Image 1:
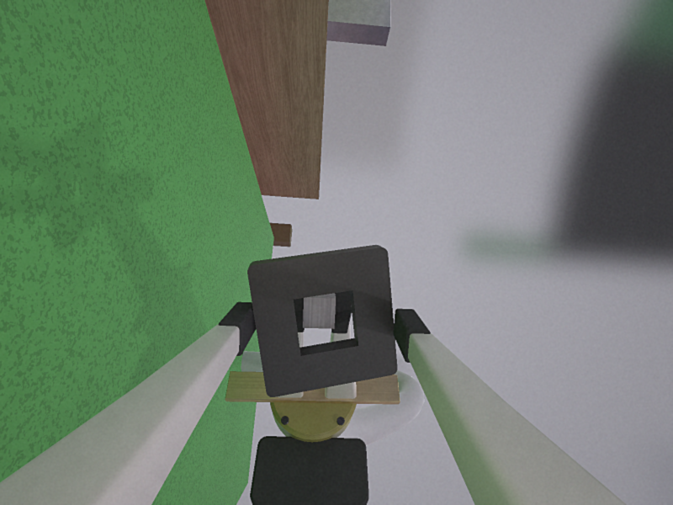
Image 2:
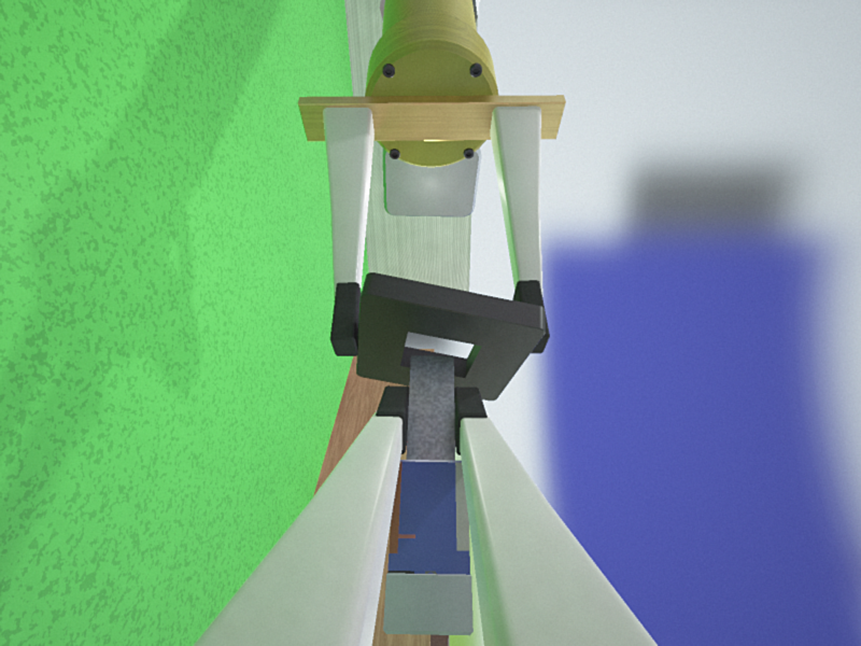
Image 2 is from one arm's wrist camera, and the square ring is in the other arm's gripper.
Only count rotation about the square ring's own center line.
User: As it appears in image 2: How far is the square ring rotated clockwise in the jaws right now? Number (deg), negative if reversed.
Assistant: 9
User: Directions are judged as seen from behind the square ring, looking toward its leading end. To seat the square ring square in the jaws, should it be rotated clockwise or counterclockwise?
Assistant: Clockwise
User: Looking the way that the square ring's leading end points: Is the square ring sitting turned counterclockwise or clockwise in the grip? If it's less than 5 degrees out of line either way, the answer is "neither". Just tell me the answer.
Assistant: Counterclockwise
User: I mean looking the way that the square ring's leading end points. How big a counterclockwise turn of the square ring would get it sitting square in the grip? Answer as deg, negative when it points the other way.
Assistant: -9
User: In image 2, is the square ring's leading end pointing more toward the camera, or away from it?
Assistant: Toward
